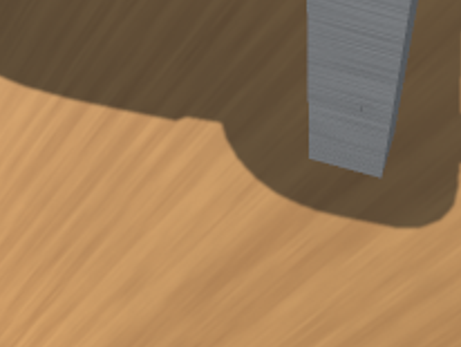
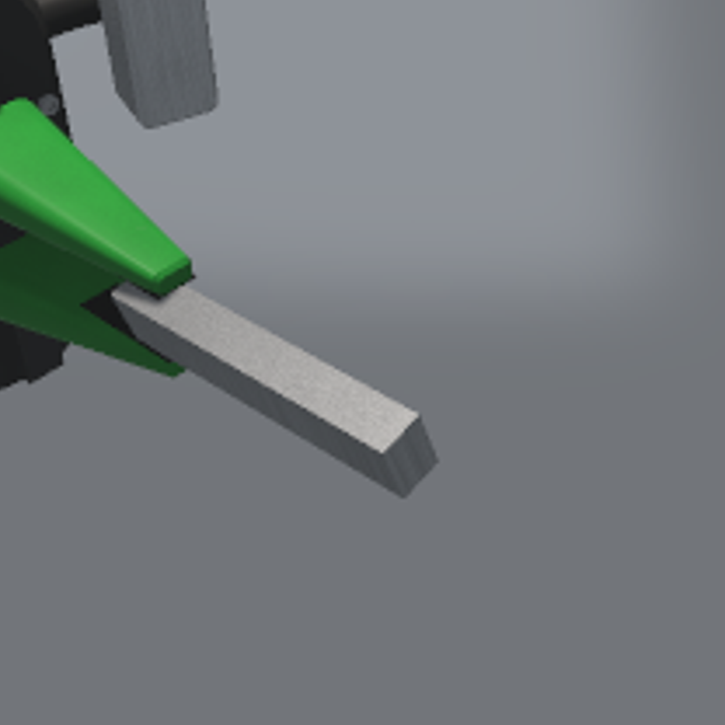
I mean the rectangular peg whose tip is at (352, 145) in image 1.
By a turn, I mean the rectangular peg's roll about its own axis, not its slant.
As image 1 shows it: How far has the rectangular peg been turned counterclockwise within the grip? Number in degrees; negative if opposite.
-15
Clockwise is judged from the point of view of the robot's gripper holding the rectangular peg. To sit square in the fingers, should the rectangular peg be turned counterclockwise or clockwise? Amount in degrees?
15° counterclockwise
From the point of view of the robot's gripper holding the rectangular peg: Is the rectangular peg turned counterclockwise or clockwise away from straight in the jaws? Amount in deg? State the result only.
15° clockwise
